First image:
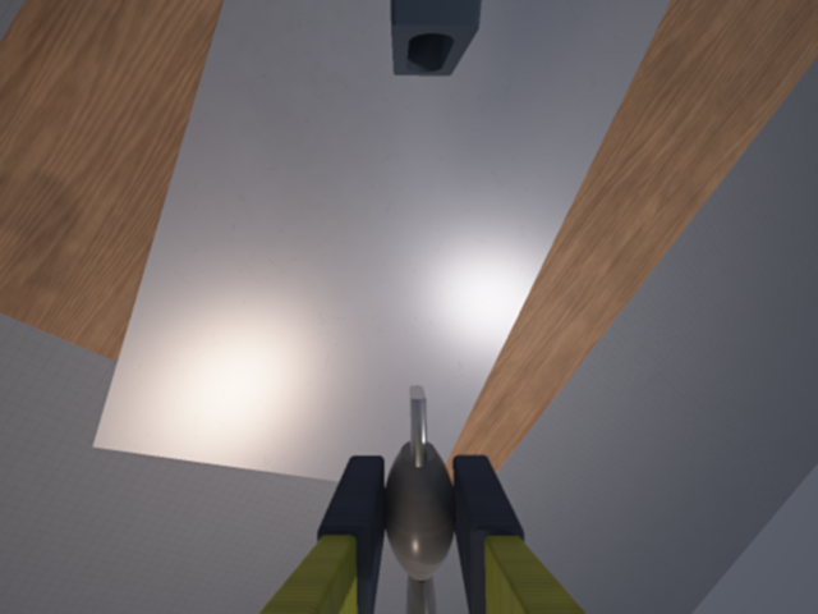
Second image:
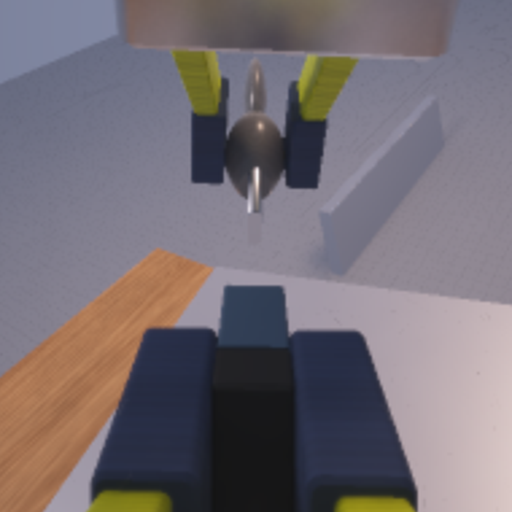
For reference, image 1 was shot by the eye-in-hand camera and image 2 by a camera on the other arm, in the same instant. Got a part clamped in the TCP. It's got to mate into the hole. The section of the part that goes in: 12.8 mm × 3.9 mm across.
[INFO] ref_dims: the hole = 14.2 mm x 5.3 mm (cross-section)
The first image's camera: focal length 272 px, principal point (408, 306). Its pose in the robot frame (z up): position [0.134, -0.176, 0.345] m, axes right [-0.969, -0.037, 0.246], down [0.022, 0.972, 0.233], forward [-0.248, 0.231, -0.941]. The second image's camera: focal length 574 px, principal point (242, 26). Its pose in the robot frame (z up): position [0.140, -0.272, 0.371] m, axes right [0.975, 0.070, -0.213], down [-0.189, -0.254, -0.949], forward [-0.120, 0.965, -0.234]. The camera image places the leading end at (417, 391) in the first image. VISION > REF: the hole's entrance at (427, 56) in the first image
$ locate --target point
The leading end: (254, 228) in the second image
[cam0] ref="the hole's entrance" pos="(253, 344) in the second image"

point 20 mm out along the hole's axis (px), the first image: (423, 214)
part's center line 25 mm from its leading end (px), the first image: (419, 486)
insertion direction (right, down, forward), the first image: [0.00, -0.89, -0.47]
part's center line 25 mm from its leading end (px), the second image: (254, 164)
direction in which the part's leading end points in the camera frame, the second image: [-0.02, 0.48, -0.88]
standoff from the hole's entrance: 66 mm
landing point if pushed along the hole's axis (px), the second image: (253, 384)
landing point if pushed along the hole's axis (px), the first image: (423, 70)
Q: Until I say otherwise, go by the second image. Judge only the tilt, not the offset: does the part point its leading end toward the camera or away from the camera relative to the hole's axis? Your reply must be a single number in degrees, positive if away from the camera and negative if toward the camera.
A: +28
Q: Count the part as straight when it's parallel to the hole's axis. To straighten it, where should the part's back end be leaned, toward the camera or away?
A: It should be leaned away from the camera.
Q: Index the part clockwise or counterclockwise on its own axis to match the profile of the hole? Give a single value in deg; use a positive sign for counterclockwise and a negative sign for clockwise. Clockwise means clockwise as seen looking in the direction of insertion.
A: 0
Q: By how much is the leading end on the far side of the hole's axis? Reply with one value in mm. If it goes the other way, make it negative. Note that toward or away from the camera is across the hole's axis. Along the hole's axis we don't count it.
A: +6
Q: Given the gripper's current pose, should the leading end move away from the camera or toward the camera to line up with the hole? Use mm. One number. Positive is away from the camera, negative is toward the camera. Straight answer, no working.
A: -6
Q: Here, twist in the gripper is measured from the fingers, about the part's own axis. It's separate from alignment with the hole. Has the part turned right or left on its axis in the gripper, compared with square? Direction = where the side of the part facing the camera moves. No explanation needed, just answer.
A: left
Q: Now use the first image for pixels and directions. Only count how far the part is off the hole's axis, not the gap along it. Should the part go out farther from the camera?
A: No
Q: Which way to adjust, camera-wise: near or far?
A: Near.
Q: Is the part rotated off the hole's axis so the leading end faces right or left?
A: left
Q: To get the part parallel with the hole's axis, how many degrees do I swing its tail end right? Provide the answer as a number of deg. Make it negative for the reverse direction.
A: -2
